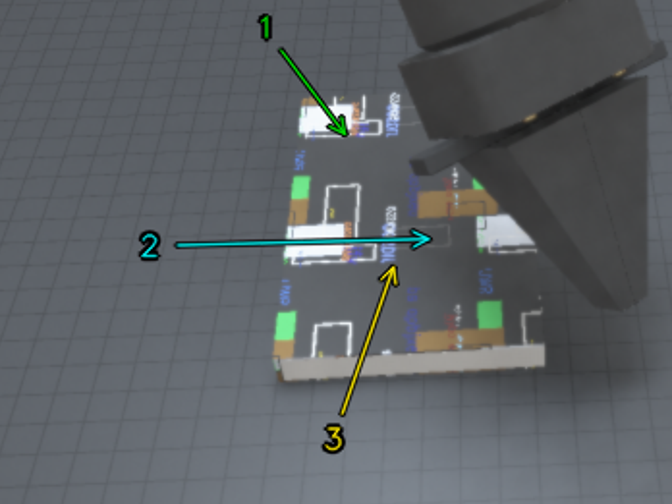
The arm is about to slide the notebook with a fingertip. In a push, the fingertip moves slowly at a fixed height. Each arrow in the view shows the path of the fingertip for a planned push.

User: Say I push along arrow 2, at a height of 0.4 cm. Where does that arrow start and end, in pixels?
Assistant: From (177, 245) to (428, 238)

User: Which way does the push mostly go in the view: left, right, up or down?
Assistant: right

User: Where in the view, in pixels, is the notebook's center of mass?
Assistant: (412, 220)

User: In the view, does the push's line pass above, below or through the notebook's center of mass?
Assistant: Below it

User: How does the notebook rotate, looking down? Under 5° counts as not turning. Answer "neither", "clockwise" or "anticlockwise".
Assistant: anticlockwise
